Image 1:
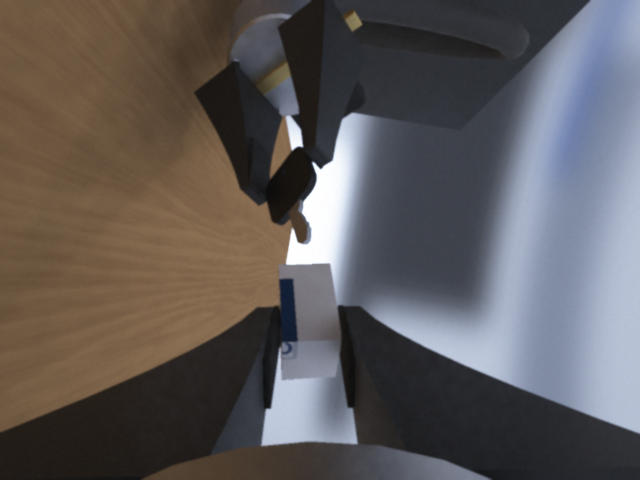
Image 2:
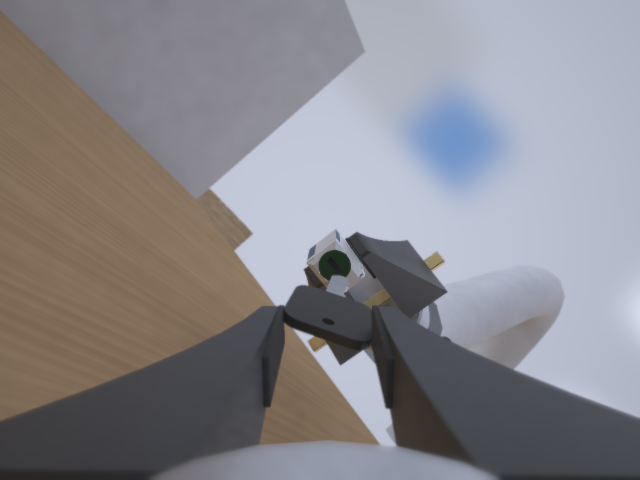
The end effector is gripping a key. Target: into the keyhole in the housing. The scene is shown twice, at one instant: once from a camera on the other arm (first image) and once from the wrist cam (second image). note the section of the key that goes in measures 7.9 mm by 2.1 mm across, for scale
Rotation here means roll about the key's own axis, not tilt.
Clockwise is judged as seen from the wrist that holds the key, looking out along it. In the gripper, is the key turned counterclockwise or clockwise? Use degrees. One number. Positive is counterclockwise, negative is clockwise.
-17
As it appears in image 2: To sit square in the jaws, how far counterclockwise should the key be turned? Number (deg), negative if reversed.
17
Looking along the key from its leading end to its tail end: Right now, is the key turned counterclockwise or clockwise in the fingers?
counterclockwise
